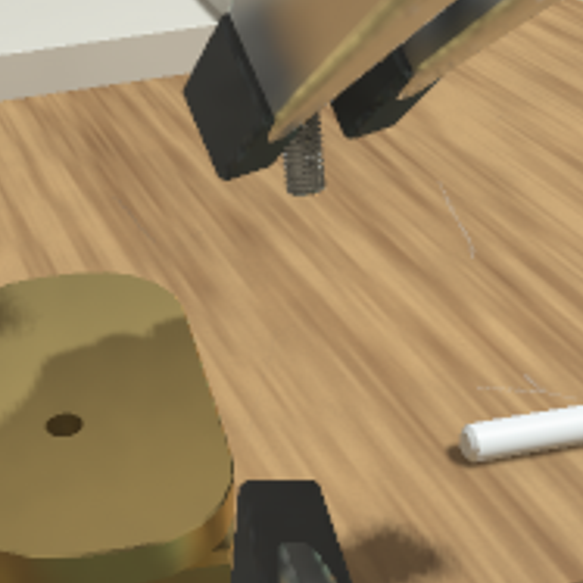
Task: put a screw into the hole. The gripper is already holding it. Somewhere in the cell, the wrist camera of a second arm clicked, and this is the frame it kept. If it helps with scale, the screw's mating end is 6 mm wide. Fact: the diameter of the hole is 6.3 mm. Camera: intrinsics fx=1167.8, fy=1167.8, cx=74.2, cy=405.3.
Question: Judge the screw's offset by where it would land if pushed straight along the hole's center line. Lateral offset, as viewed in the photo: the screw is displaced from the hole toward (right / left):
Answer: Right
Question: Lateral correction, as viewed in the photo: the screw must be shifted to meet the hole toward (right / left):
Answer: Left
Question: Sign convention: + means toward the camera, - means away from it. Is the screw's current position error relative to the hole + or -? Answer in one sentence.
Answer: The error is -.
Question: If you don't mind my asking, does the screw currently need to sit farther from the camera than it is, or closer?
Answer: closer
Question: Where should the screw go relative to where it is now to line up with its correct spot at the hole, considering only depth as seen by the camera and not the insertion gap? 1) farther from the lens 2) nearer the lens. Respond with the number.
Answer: 2
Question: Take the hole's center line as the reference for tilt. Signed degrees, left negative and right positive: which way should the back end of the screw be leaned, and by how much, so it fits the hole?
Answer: +6°
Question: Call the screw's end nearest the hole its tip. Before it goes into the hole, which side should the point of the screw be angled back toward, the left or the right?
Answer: It should be angled back toward the left.
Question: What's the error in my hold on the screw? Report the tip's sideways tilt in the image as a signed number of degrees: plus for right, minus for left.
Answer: 6°
